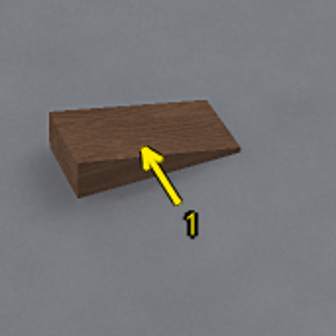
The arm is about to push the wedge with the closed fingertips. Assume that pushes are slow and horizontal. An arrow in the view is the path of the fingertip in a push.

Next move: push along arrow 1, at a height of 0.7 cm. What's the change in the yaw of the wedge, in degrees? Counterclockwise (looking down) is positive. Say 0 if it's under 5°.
25
